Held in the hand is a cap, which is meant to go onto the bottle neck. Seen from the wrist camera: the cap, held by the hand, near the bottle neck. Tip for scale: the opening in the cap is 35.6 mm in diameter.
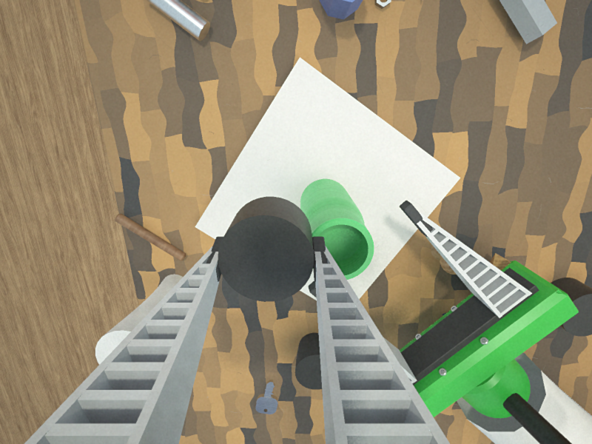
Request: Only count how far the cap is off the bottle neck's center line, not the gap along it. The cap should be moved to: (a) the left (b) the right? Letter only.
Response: b
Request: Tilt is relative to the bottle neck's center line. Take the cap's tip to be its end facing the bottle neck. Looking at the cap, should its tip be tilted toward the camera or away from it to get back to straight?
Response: away
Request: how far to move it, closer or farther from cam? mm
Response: farther, 12.3 mm
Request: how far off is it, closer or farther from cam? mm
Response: closer, 12.3 mm
